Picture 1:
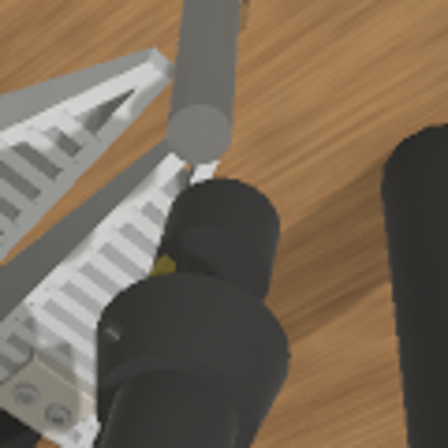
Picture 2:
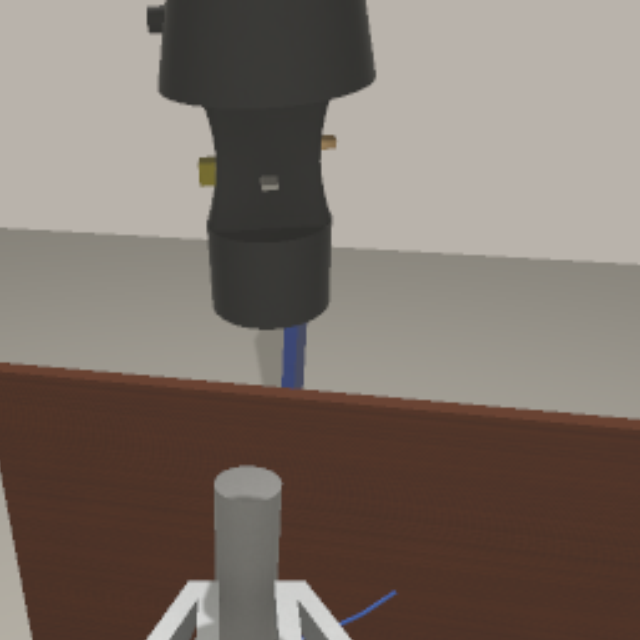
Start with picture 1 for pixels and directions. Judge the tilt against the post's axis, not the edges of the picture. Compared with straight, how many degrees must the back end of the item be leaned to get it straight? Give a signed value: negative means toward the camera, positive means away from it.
-2.5°
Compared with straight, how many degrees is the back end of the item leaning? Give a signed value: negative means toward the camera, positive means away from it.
+2.5°
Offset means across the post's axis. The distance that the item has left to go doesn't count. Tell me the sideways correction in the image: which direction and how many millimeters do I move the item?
Left, 4.4 mm
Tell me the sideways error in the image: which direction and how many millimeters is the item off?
Right, 4.4 mm
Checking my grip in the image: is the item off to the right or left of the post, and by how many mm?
Right, 4.4 mm
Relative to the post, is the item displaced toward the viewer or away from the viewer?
Toward the viewer
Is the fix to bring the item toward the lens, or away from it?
Away from the lens, 1.2 mm.
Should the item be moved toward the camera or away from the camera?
away from the camera
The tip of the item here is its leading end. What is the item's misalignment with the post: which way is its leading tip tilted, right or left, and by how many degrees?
Right, 6.5 degrees
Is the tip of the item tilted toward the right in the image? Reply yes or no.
yes
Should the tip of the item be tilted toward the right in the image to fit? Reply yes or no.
no
